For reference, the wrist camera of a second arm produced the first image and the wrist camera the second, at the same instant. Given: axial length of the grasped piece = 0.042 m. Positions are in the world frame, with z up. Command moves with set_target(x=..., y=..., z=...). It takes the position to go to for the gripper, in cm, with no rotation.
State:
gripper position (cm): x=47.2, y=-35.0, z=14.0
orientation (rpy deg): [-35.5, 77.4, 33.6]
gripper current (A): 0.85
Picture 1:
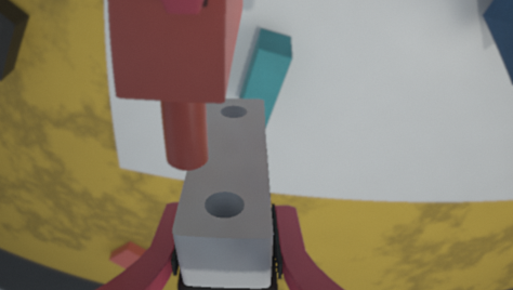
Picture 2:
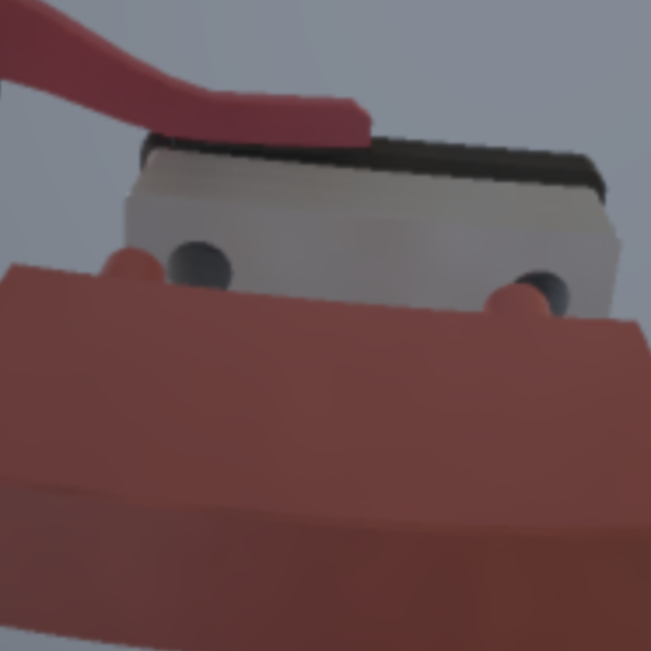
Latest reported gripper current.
0.85 A
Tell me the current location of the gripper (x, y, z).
x=47.2, y=-35.0, z=14.0
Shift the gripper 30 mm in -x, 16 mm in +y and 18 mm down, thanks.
set_target(x=44.2, y=-33.4, z=12.2)
